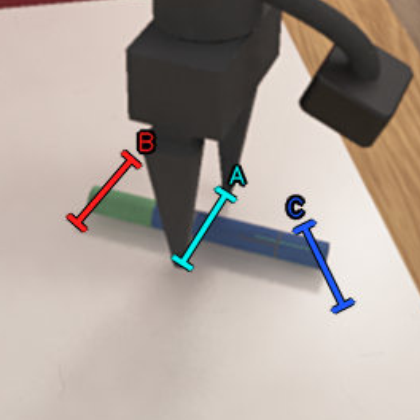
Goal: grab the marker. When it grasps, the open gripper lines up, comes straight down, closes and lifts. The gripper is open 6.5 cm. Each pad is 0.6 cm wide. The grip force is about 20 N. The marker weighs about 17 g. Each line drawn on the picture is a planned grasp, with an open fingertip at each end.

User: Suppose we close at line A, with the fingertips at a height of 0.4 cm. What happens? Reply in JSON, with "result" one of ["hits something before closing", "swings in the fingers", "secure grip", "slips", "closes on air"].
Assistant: {"result": "secure grip"}
